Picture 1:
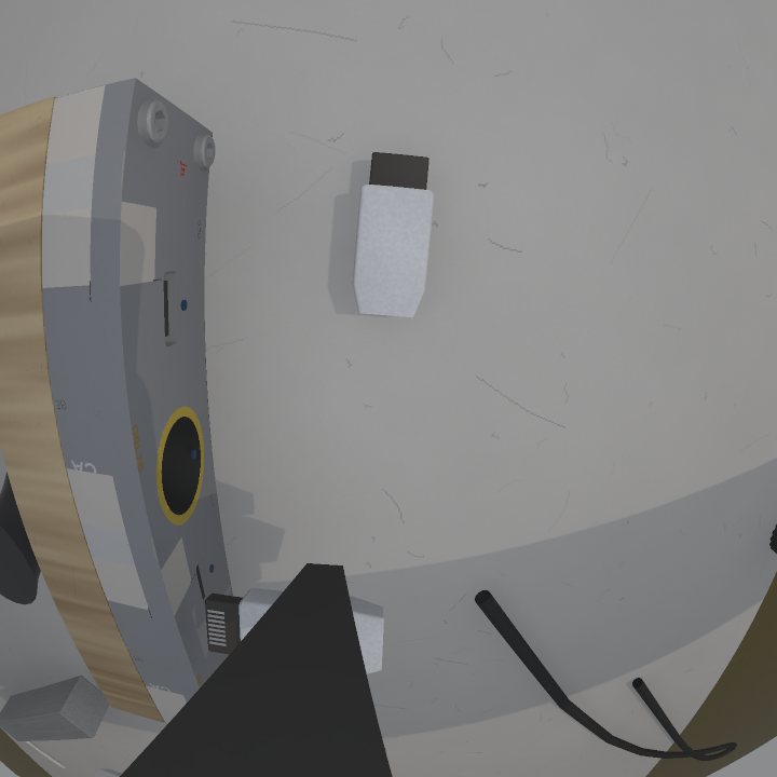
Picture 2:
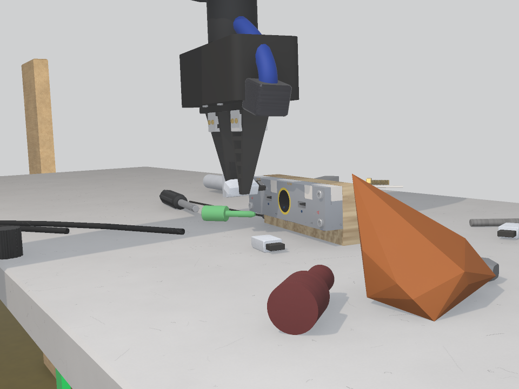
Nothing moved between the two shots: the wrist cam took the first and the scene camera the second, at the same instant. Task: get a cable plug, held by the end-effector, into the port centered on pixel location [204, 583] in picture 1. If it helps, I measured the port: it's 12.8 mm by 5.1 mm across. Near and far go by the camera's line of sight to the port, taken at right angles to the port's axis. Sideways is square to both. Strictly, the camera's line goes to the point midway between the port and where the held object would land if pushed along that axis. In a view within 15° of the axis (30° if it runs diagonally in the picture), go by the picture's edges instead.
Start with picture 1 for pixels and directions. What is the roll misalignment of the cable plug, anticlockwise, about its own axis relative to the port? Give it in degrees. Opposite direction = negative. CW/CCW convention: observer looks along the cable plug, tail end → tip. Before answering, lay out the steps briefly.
Across its tip, its midline runs from x=208, y=595 to x=211, y=647
Matched to the port, that would run from x=204, y=601 to x=214, y=641
So it's rolled about 23° clockwise
Final answer: -23
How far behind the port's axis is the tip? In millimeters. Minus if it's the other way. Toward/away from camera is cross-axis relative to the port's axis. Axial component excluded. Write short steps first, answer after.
Picture 1: tip at x=209, y=622, port at x=204, y=583
Picture 2: tip at x=263, y=185, port at x=268, y=197
Let g be the gap along the axis, d the offset away from picture 1's camera, and s the offset downward in picture 1
s ≈ 8.4 mm
In picture 1 it looks 1.8 mm out along the axis: 0.94 g + 0.34 d - 0.01 s = 1.8
In picture 2 it looks -11.4 mm across the axis (down is positive): 0.59 d - 0.81 s = -11.4
Solving: g = 4.8 mm, d = -7.8 mm
Final answer: -7.8
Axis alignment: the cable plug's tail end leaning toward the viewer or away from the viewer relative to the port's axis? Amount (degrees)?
0°
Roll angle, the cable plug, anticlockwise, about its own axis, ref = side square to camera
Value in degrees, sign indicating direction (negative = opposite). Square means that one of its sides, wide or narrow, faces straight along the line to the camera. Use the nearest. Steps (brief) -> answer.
Across its tip, its midline runs from x=208, y=595 to x=211, y=647
Square to the camera, that would run from x=212, y=594 to x=207, y=650
So it's rolled about 27° anticlockwise
Final answer: 27
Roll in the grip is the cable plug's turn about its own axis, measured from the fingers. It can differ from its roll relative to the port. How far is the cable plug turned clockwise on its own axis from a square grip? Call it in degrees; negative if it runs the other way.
23
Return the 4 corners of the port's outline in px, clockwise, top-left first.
x=202, y=554, x=211, y=595, x=205, y=610, x=195, y=568
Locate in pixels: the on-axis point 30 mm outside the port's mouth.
x=336, y=597
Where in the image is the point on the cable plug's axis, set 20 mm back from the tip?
x=306, y=634
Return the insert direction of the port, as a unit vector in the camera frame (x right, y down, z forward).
[-1.00, -0.05, -0.05]
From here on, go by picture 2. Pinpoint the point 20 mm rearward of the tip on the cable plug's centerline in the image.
x=242, y=186
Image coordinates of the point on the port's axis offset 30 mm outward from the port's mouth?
x=237, y=200
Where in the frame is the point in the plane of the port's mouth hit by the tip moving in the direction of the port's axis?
x=268, y=184
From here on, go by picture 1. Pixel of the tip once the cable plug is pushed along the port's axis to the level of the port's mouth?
x=187, y=618
